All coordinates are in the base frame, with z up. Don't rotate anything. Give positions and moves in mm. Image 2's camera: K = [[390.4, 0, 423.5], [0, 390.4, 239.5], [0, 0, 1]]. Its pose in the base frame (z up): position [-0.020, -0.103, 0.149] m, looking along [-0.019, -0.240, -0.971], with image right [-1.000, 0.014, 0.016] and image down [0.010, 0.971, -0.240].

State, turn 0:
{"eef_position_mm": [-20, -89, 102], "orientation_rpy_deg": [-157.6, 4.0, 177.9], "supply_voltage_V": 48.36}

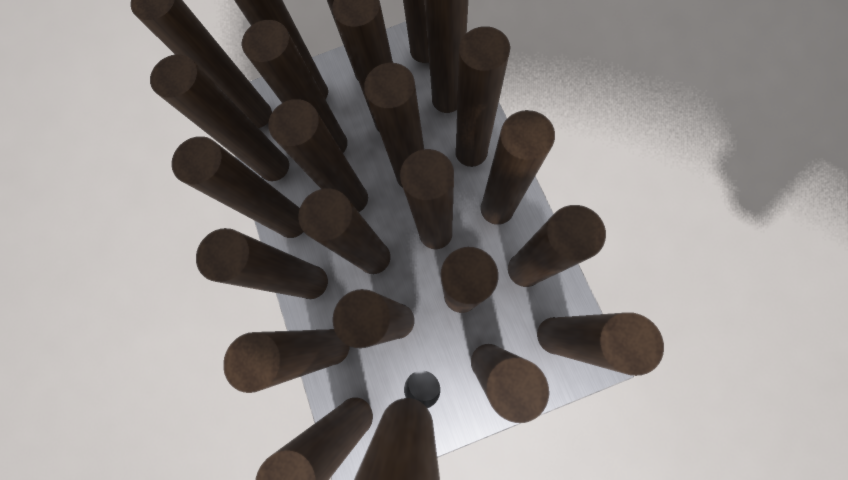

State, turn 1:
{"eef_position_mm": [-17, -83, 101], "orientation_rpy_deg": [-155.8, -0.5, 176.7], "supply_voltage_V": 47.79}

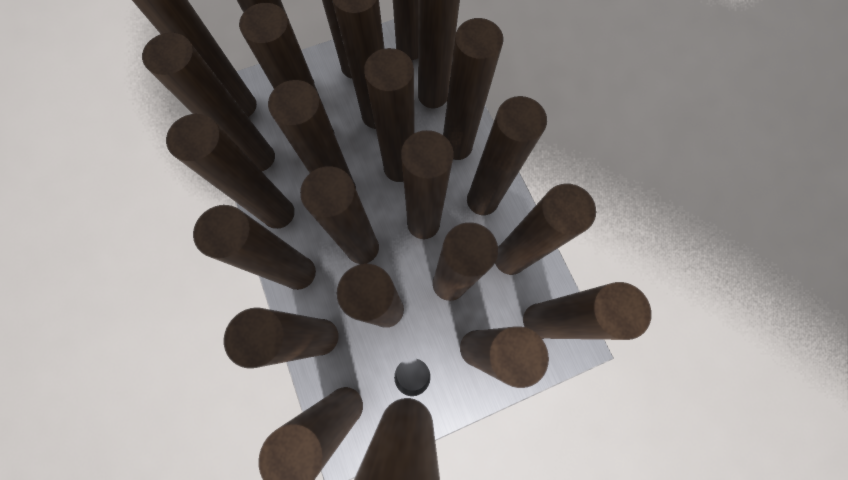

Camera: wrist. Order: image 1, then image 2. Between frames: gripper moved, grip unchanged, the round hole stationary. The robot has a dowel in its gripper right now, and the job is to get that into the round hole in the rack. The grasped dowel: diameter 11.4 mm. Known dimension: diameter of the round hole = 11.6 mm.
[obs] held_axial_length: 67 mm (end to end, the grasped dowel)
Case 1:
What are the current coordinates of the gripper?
[-17, -83, 101]
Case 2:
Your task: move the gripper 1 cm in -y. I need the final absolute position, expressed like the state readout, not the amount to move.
[-17, -93, 101]
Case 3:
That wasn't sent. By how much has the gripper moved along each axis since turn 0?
[3, 6, -1]
